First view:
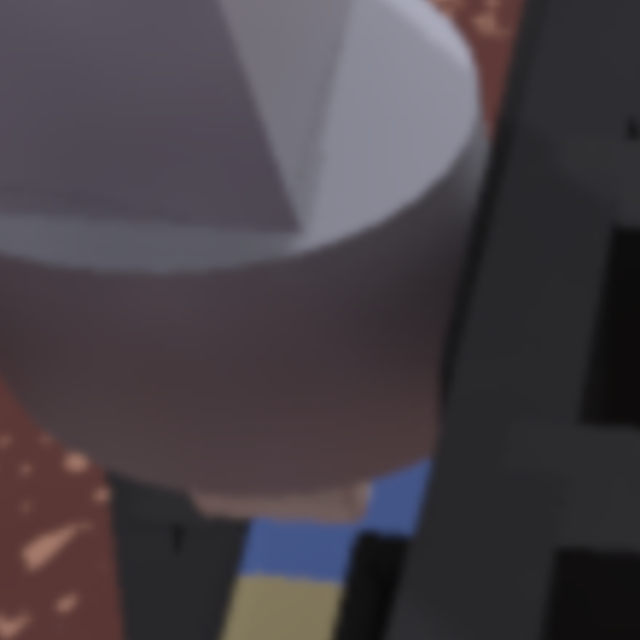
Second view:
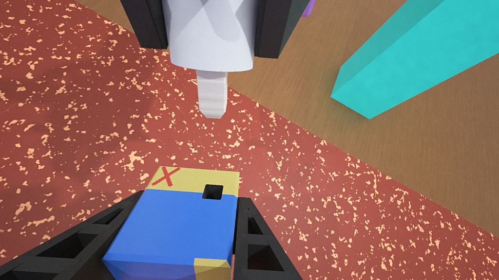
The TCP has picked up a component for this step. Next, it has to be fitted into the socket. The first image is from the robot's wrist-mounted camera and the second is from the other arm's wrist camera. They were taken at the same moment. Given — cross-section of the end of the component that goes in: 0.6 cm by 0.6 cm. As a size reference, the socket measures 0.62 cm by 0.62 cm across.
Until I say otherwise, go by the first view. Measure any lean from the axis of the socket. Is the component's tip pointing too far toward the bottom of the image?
Yes

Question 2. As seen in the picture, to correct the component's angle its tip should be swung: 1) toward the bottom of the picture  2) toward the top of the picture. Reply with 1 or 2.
2

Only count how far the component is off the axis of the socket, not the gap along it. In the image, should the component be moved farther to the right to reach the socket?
Yes

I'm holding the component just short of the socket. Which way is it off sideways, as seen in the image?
Left.

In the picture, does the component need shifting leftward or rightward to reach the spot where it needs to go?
It needs shifting rightward.
